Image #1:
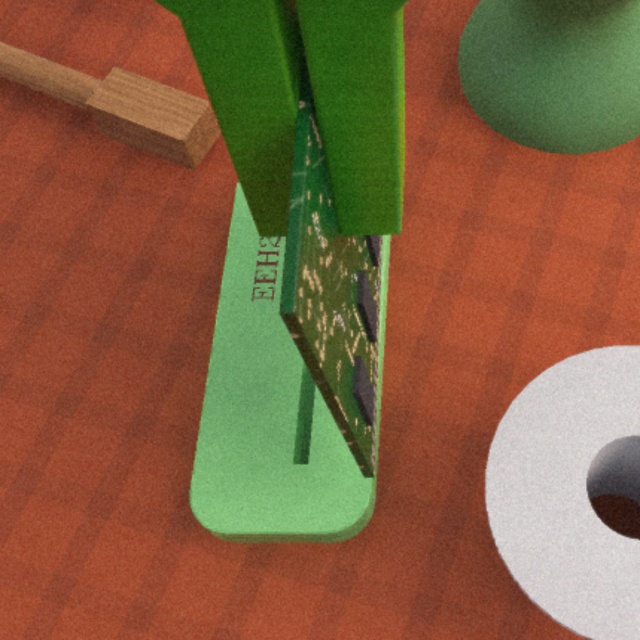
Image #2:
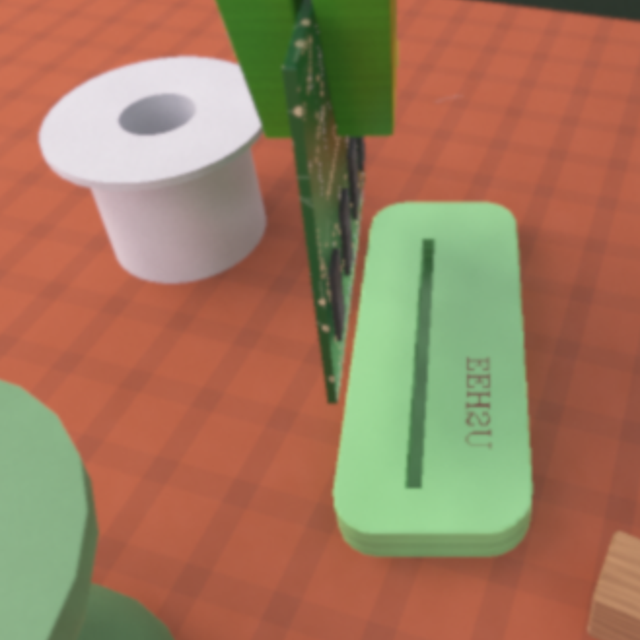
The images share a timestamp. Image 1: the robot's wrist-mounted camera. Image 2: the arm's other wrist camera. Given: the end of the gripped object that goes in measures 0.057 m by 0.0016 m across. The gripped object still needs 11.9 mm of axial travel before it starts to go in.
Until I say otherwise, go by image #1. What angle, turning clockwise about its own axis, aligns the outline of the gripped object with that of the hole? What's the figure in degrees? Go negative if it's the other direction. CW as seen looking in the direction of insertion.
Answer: +1.4
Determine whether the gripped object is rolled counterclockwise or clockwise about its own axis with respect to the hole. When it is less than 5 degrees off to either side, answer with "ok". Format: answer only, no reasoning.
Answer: ok
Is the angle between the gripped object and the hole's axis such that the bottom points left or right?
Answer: right
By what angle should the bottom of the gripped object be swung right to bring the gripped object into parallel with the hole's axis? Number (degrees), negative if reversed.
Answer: -1.8
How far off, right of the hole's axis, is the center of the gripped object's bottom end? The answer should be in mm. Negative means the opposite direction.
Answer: +10
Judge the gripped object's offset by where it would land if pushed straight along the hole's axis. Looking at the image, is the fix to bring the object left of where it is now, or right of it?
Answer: The fix is to bring it left.
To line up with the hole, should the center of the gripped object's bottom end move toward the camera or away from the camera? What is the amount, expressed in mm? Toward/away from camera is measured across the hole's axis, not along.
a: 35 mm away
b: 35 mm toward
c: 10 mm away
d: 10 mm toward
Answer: c
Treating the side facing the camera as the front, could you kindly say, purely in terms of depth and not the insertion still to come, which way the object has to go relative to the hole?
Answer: Toward the back
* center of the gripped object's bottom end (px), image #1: x=375, y=317
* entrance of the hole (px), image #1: x=315, y=314
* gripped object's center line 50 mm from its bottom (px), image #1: x=322, y=147
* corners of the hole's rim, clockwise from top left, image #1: x=321, y=186, x=334, y=186, x=308, y=464, x=292, y=464
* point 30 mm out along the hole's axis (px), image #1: x=285, y=232
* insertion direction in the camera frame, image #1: [0.00, 0.47, 0.88]
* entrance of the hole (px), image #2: x=422, y=345
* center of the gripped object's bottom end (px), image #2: x=349, y=274
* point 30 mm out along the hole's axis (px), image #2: x=413, y=223
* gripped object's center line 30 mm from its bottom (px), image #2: x=336, y=141
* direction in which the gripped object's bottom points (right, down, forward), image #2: [-0.02, 0.78, 0.62]
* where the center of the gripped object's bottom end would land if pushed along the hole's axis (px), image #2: x=355, y=318
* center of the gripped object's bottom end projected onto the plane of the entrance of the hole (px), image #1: x=381, y=345
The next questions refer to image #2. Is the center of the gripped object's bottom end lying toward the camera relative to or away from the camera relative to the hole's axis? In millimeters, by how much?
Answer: away, 8 mm
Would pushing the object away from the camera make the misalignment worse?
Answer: Yes
